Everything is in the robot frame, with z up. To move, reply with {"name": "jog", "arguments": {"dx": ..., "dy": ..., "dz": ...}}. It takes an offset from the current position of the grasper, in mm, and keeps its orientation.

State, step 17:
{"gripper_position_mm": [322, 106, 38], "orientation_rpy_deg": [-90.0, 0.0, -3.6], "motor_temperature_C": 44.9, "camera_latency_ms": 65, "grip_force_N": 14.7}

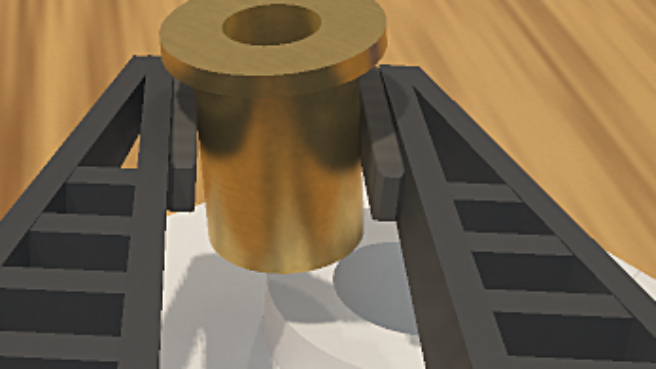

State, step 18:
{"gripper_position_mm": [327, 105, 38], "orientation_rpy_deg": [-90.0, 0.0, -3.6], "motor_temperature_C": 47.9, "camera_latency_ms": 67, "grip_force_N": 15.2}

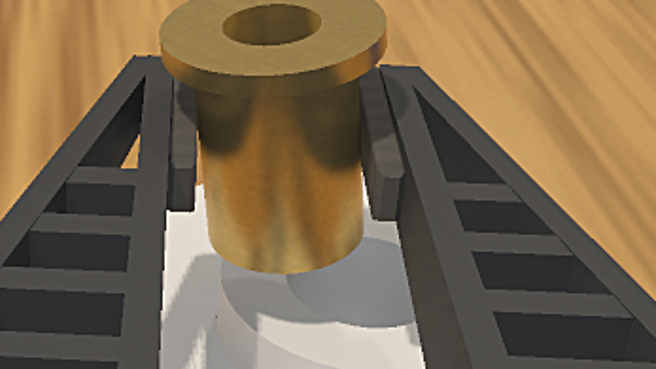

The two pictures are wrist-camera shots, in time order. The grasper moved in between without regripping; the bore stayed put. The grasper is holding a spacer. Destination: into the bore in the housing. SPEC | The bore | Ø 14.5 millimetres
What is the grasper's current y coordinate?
105 mm
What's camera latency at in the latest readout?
67 ms
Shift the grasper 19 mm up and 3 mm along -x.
{"name": "jog", "arguments": {"dx": -3, "dy": 0, "dz": 19}}
